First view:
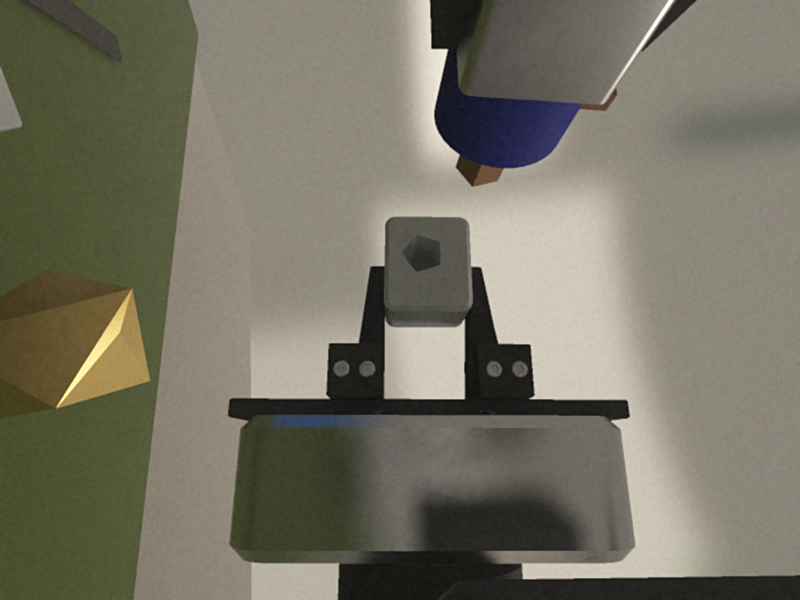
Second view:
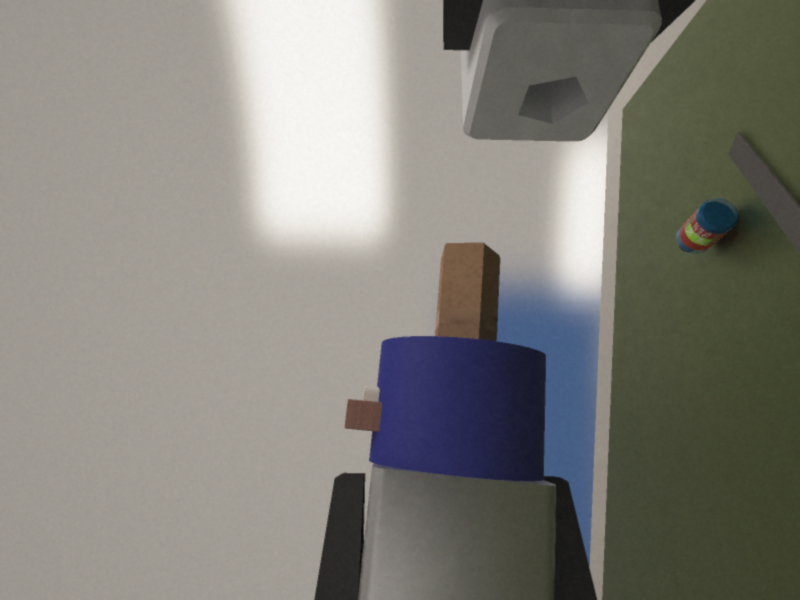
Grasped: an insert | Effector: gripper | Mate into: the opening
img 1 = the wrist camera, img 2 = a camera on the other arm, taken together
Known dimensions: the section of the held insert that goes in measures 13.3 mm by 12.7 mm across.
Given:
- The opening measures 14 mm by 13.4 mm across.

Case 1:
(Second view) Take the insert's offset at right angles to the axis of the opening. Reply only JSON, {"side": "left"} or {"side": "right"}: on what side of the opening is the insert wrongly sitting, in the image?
{"side": "left"}

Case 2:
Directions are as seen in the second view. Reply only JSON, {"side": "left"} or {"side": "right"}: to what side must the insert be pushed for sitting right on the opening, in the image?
{"side": "right"}

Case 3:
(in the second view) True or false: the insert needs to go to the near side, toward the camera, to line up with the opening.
True

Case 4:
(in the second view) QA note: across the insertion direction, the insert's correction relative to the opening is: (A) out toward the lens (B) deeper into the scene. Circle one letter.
A

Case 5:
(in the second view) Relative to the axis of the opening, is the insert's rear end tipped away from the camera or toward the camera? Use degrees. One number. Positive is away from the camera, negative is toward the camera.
1

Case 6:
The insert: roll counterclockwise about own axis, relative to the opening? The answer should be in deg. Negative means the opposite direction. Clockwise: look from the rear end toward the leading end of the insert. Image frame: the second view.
0
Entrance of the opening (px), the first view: (422, 253)
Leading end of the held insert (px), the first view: (477, 169)
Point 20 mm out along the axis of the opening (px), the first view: (426, 228)
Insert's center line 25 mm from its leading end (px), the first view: (501, 111)
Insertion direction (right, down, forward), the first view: [-0.01, 0.29, 0.96]
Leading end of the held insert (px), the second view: (468, 251)
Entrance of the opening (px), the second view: (552, 101)
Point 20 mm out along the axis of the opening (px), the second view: (560, 188)
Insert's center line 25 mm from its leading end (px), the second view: (461, 365)
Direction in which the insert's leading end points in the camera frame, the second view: [0.10, -0.96, 0.25]
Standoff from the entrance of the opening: 26 mm
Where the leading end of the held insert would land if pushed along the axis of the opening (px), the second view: (465, 148)
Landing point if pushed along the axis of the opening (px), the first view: (465, 210)

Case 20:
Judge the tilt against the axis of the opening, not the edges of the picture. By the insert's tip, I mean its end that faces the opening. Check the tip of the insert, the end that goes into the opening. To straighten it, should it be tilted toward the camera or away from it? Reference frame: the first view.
Away from it

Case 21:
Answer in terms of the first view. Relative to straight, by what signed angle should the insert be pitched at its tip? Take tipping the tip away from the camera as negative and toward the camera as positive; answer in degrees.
-4°
